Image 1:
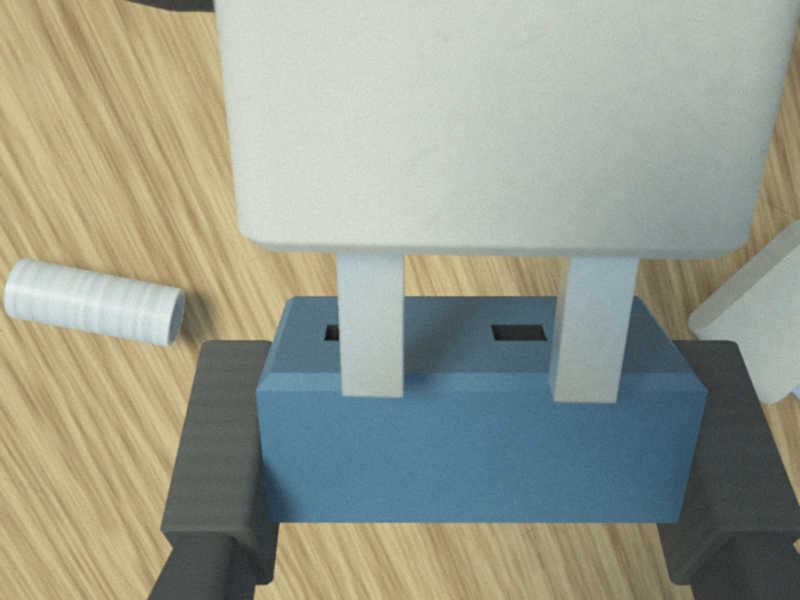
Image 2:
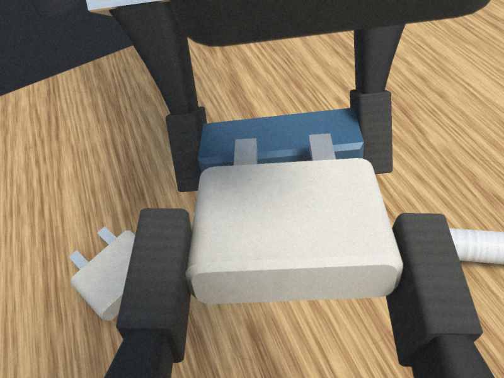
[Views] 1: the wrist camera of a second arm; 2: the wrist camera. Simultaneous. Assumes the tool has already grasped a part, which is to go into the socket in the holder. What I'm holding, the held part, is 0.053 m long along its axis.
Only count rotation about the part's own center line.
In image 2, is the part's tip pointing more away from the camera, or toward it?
Away

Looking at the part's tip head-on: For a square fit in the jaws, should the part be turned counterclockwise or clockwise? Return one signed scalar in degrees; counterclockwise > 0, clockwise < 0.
6

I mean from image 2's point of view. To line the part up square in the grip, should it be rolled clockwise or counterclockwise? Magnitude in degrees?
6° clockwise
